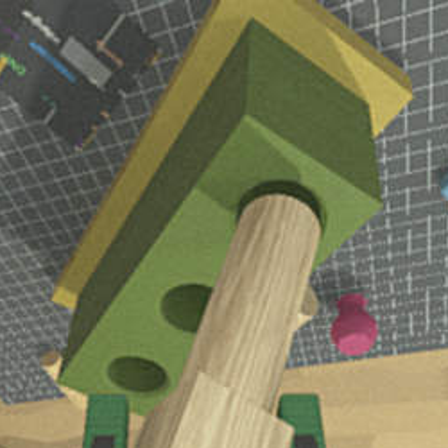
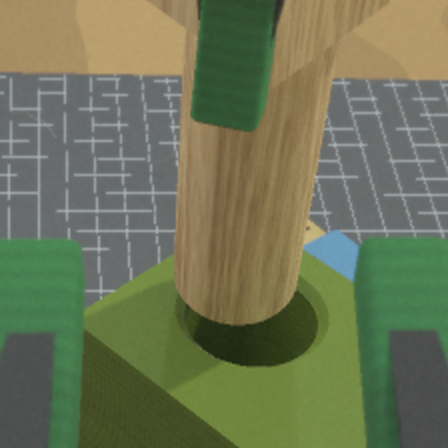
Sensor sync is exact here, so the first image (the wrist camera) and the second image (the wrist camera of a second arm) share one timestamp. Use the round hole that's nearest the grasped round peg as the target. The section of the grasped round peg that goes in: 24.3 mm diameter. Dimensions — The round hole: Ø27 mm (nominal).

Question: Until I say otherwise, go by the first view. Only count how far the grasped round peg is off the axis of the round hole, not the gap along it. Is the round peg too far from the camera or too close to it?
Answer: Too close to the camera, by 4.3 mm.
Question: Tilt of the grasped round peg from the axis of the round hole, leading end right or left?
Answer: Right
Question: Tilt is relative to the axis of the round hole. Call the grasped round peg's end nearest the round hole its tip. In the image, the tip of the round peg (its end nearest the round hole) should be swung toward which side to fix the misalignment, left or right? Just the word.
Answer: left
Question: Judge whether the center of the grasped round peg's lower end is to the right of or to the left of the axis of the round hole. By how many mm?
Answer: Right, 0.5 mm
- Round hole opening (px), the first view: (277, 222)
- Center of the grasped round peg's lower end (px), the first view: (279, 230)
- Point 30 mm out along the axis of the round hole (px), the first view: (276, 290)
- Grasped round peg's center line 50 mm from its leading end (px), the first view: (238, 356)
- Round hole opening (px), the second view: (252, 311)
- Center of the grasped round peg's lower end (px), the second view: (235, 273)
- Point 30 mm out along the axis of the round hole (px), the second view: (269, 194)
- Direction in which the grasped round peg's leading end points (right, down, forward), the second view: [-0.05, 0.56, 0.83]
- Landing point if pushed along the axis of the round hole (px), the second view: (231, 307)
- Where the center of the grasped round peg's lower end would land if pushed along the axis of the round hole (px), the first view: (279, 210)
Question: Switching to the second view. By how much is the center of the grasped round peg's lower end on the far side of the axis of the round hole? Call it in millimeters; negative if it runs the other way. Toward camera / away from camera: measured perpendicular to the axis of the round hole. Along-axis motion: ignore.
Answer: 0.5
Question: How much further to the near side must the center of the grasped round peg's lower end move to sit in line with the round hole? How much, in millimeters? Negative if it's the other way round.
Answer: 0.5
